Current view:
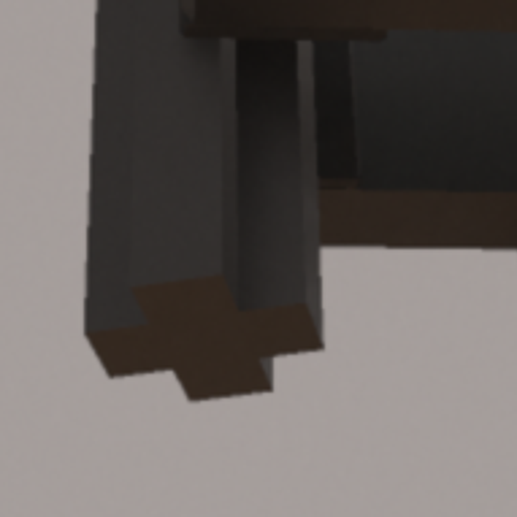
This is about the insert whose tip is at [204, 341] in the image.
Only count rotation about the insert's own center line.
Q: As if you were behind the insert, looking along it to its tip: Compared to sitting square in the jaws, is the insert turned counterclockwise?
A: No
